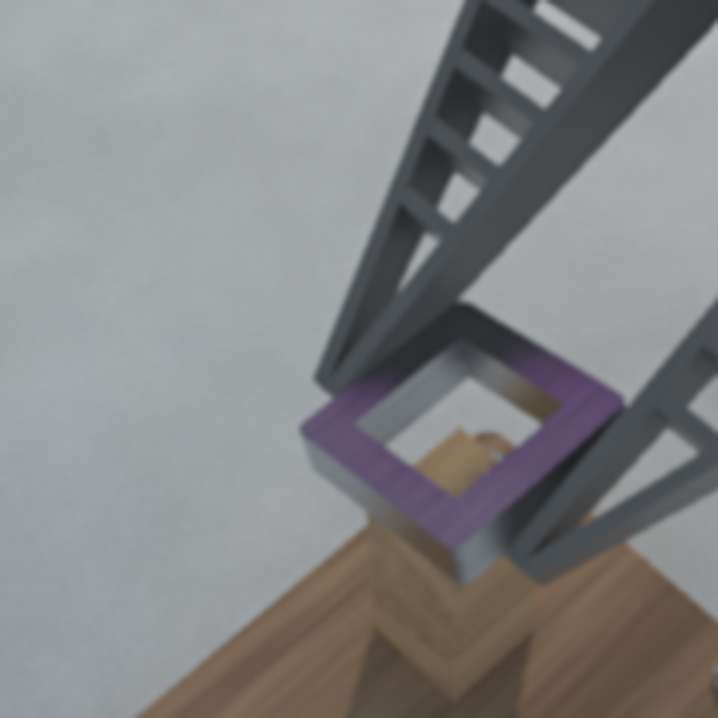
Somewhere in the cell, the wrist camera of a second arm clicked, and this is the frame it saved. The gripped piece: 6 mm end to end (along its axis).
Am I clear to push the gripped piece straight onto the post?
Not yet. Swing the gripped piece's top 11 deg right and 10 deg toward the camera, pivoting on its bottom. Move the gripped piece 0.7 mm left and 0.7 mm away from the camera. Then push it straight on.
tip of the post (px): [459, 506]
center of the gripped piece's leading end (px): [467, 453]
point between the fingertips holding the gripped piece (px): [424, 480]
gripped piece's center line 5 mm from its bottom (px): [460, 422]
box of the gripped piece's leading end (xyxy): [307, 336, 635, 590]
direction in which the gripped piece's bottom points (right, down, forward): [0.21, 0.68, 0.70]
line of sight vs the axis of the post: 28 deg
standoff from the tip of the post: 13.1 mm
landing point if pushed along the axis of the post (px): [464, 511]
